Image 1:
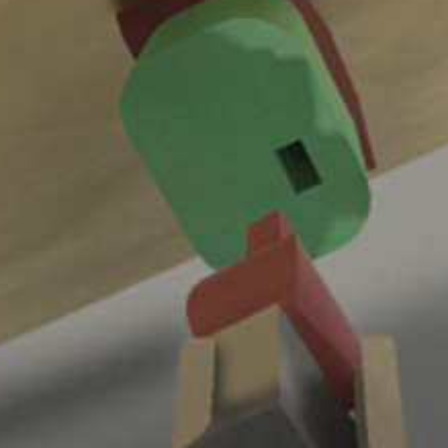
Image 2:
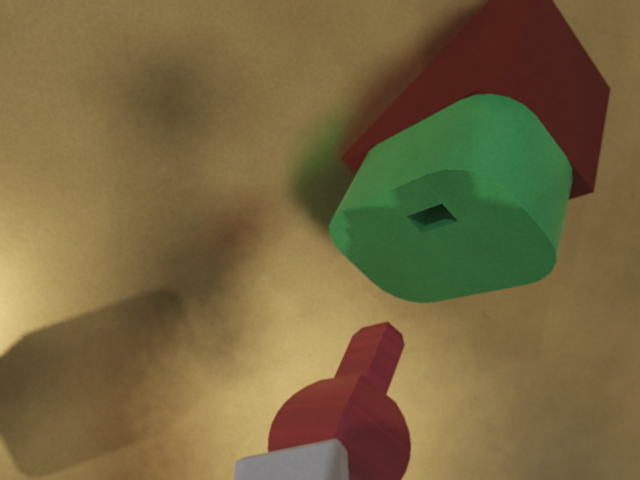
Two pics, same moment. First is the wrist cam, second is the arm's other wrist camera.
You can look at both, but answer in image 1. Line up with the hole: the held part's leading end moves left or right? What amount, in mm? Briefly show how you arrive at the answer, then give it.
Tip at [278, 233], hole at [298, 167]
Gap along the axis ≈ 26.2 mm
Pushed straight in, it lands at [279, 153]
Its miss has a component of 18.3 px left
Scale that way ≈ 5.62 px/mm
Offset = 18.3 / 5.62 = 3.3 mm
Answer: 3.3 mm right
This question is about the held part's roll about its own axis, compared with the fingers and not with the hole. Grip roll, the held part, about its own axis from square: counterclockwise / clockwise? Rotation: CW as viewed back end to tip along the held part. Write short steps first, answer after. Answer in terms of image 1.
Across its tip, its midline runs from [267, 239] to [290, 227]
Square in the fingers, that would run from [265, 233] to [292, 233]
So it's rolled about 28° counterclockwise
Answer: counterclockwise
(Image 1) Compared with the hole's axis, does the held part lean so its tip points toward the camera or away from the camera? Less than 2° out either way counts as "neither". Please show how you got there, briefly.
If it were straight, the held part would be seen about 31° from end-on
It's seen about 32° from end-on
Its back end leans 32 - 31 = 1° away from the camera, so its tip points toward the camera
Answer: neither
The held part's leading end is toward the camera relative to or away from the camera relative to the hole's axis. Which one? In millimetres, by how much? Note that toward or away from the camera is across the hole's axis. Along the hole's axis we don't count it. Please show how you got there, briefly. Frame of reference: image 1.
Image 1: tip at [278, 233], hole at [298, 167]
Image 2: tip at [381, 330], hole at [431, 218]
Let g be the gap along the axis, d the offset away from image 1's camera, and s the offset to the right in image 1
s ≈ -3.3 mm
In image 1 it looks 9.2 mm out along the axis: 0.45 g + 0.89 d + 0.02 s = 9.2
In image 2 it looks 22.6 mm out along the axis: 0.76 g - 0.3 d - 0.58 s = 22.6
Solving: g = 26.1 mm, d = -2.8 mm
Answer: 2.8 mm toward
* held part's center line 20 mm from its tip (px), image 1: [281, 326]
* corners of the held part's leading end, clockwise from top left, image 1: [254, 220], [278, 208], [302, 246], [278, 258]
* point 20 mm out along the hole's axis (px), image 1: [300, 227]
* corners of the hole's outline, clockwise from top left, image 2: [406, 216], [442, 203], [458, 221], [422, 233]
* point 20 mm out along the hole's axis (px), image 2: [401, 295]
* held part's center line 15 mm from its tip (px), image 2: [352, 402]
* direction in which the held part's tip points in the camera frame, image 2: [0.40, -0.72, 0.57]
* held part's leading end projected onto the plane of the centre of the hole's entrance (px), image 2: [422, 229]
